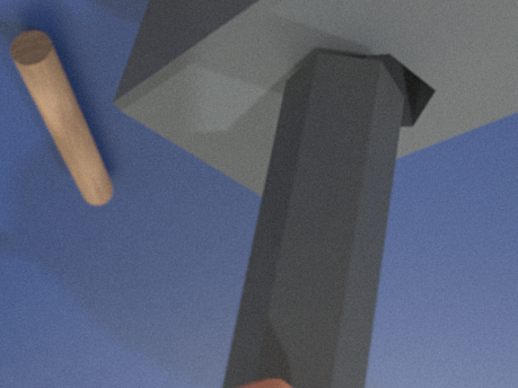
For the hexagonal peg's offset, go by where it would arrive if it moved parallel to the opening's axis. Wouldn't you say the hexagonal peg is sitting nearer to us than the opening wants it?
Yes
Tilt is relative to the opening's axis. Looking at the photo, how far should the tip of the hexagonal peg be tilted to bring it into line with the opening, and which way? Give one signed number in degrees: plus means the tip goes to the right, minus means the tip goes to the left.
2.0°
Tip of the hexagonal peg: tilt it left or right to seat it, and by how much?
Right by 2.0°
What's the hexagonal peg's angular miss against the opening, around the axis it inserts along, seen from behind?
20.0 degrees clockwise
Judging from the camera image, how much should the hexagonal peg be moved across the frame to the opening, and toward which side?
3.1 mm toward the right
